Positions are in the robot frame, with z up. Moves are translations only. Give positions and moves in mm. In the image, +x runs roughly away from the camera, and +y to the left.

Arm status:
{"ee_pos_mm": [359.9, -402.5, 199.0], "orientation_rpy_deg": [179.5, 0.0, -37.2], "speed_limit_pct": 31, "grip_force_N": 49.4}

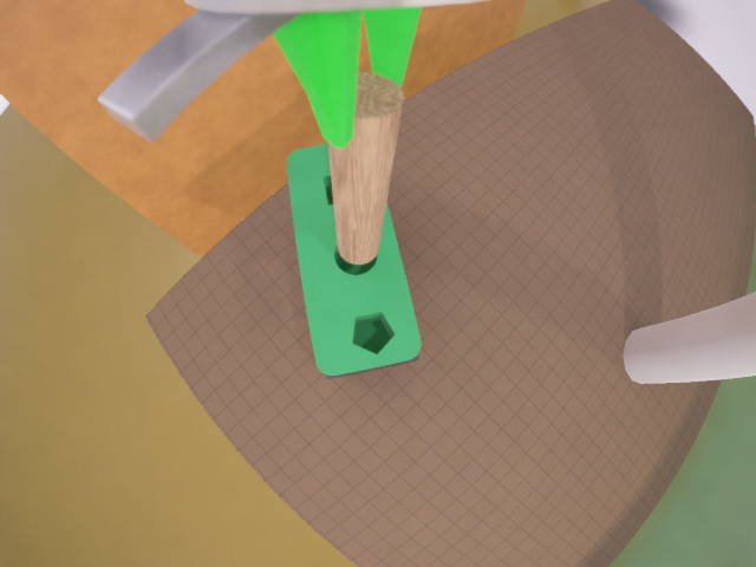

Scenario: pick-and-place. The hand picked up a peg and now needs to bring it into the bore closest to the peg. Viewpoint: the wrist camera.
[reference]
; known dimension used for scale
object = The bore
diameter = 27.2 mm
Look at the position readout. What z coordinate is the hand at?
199.0 mm
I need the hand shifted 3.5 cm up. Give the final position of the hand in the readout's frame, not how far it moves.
[359.9, -402.5, 234.0]
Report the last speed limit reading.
31%
